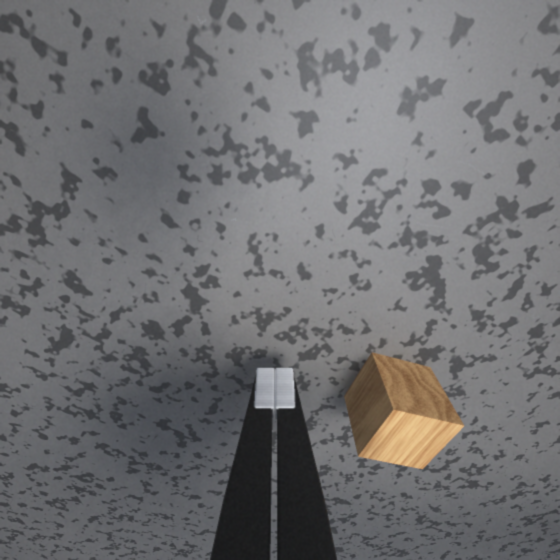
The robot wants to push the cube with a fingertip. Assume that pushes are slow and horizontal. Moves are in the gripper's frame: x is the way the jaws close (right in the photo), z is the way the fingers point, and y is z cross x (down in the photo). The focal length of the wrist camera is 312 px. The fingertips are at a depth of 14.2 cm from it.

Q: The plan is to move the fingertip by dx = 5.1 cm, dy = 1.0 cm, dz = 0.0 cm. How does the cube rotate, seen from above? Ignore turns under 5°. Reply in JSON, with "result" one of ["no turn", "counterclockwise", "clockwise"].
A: {"result": "clockwise"}

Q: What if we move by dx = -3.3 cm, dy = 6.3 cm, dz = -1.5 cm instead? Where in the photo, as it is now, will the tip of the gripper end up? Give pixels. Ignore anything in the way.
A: [210, 482]

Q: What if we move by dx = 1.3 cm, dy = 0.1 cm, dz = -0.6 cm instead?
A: [303, 385]

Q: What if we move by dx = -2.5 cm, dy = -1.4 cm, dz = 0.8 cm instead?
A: [219, 336]

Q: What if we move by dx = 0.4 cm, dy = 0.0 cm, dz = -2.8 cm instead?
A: [285, 429]
